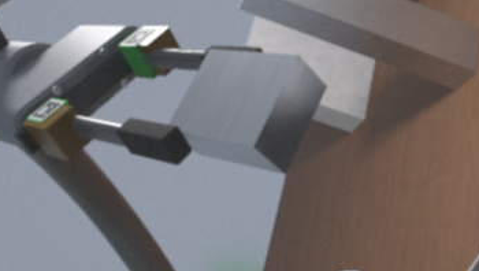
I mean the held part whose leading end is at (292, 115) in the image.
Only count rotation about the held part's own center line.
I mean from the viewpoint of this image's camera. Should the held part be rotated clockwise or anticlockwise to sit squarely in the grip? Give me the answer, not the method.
Clockwise
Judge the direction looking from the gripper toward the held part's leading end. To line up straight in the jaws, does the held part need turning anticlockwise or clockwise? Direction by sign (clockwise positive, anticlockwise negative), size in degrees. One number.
-20
